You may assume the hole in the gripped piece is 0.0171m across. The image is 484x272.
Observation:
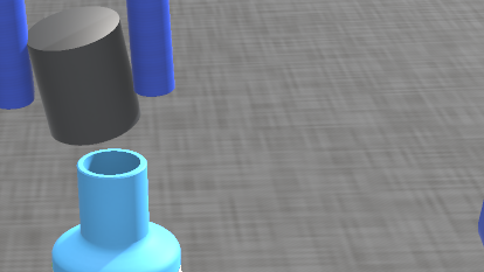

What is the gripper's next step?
Tilt the gripped piece's upper end 10 deg right and 6 deg farther from the camera, pivoting on its lower end. Shift the gripped piece 0.0031 m right and 0.0049 m farther from the camera. Then push it straight on.
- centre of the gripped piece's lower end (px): (95, 121)
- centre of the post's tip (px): (111, 162)
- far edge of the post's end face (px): (110, 148)
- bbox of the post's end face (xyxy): [76, 148, 146, 177]
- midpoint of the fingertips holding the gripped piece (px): (83, 92)
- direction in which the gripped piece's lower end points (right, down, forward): [0.24, 0.87, 0.43]
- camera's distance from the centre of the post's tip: 27.6 cm
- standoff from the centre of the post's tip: 0.0123 m
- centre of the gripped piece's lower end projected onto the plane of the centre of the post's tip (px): (98, 172)
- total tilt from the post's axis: 11 deg
